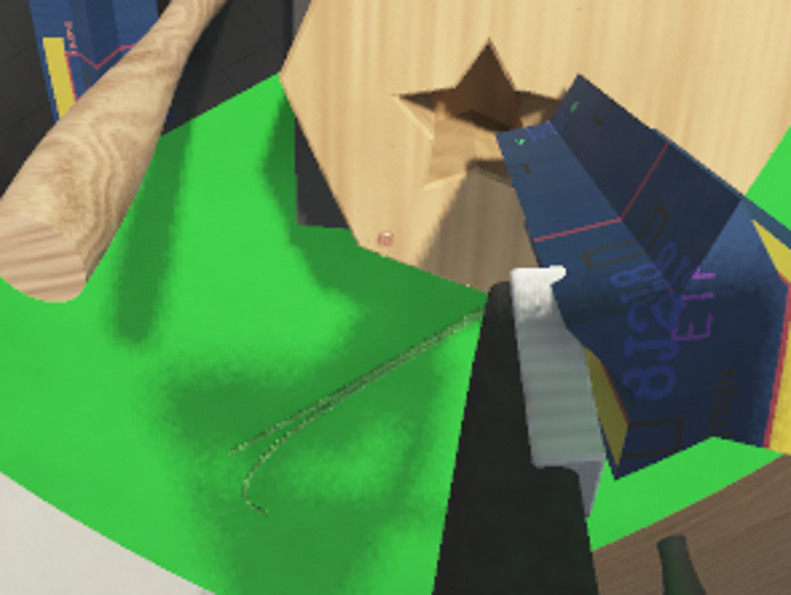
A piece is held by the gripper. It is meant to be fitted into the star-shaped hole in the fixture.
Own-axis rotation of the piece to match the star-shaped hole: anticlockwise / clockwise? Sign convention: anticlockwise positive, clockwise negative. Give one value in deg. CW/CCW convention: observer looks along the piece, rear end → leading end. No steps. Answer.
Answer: -3
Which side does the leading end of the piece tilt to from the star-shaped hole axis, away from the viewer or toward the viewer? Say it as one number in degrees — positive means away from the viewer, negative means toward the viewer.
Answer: 14
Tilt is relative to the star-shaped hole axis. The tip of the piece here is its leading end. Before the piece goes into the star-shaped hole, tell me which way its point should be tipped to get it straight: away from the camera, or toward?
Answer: Toward
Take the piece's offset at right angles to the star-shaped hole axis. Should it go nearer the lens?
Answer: Yes
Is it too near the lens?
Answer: No
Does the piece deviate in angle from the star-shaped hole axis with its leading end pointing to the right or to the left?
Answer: left
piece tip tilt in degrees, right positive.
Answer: -4
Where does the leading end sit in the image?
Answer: (576, 158)
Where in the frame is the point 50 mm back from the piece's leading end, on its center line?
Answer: (629, 230)
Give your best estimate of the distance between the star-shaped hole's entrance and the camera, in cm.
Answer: 19.1 cm
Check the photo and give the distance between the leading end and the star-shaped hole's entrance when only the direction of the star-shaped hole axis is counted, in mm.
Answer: 11.2 mm
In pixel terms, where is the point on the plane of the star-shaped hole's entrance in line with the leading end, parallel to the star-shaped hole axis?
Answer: (568, 135)
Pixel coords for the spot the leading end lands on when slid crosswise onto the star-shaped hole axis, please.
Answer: (484, 149)
